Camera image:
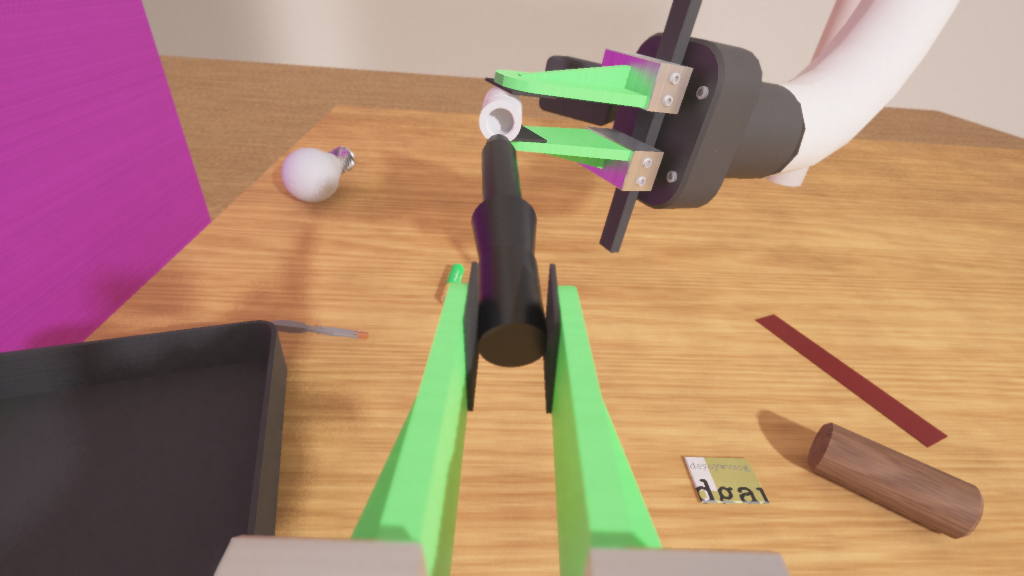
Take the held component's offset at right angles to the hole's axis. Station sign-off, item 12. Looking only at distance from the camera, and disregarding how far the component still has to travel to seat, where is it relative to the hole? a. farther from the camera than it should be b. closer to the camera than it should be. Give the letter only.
a
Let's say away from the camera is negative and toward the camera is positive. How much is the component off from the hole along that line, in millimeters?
-3.5 mm
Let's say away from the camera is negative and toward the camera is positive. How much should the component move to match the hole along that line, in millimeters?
+3.5 mm
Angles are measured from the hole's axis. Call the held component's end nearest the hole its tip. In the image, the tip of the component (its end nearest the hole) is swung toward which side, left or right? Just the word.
left
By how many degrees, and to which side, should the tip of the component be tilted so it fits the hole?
5.6° to the right
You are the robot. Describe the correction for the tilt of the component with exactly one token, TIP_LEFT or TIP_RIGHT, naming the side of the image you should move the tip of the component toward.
TIP_RIGHT
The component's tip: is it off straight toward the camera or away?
Toward, by 9.1°.
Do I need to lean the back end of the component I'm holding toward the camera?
Yes.
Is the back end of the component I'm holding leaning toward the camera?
No.
